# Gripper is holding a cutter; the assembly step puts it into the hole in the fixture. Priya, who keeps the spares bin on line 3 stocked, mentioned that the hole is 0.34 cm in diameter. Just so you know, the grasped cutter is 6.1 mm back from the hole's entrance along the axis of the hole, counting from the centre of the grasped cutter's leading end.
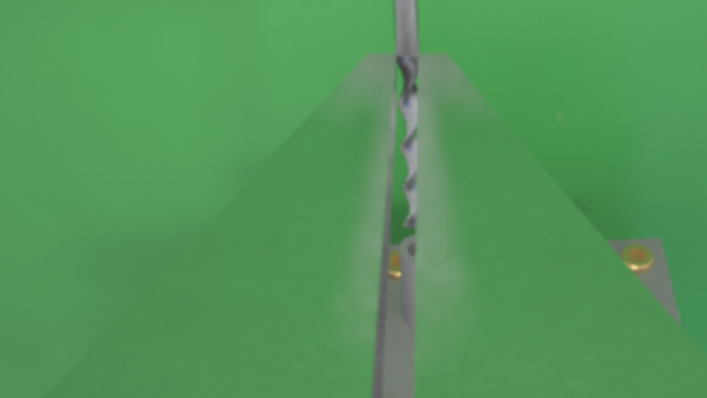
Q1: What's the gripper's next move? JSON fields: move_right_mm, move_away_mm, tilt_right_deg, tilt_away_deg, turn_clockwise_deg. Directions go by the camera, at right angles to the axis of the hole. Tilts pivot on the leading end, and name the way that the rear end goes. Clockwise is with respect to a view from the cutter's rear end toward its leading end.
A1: {"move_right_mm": 0.7, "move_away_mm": 0.3, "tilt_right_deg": 1, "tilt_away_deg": 0, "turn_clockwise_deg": 0}
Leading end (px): (413,224)
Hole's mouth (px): (418,248)
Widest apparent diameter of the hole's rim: 22 px
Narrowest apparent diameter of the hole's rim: 17 px
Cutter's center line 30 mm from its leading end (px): (407,67)
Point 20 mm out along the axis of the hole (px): (417,156)
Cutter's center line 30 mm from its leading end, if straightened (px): (411,67)
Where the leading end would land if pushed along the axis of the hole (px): (414,250)
